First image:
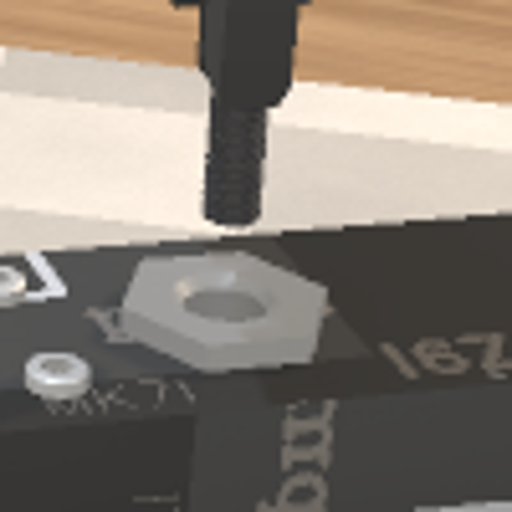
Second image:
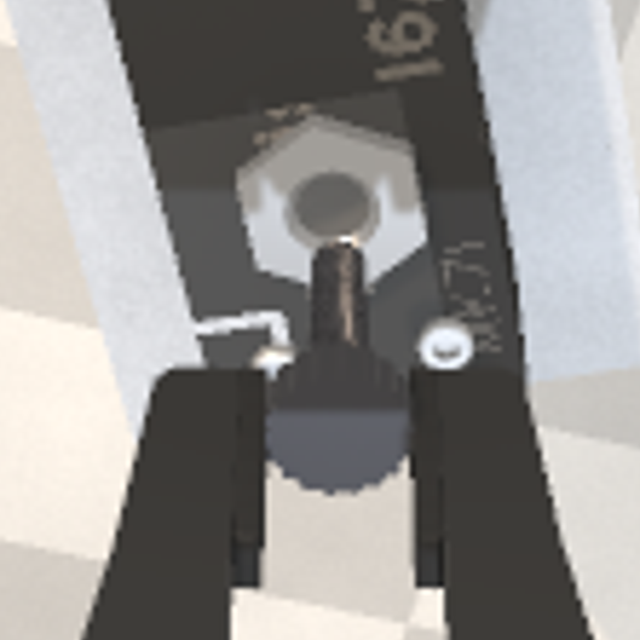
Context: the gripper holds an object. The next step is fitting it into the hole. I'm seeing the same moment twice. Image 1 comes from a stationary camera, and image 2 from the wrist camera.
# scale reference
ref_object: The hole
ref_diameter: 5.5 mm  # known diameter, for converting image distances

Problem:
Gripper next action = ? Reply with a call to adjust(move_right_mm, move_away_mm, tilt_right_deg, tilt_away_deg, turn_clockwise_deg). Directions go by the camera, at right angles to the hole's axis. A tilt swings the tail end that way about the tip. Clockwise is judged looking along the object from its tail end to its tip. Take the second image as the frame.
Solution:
adjust(-0.5, -0.3, 0, -1, 0)
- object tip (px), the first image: [230, 215]
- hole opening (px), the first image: [225, 297]
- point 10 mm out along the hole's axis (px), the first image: [237, 158]
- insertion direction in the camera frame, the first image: [-0.06, 0.95, 0.30]
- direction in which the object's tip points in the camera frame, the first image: [-0.05, 0.95, 0.30]
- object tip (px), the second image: [339, 263]
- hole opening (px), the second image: [332, 213]
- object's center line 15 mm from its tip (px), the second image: [338, 390]
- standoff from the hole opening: 6.2 mm
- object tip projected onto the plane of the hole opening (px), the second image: [339, 216]
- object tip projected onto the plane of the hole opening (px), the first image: [222, 300]
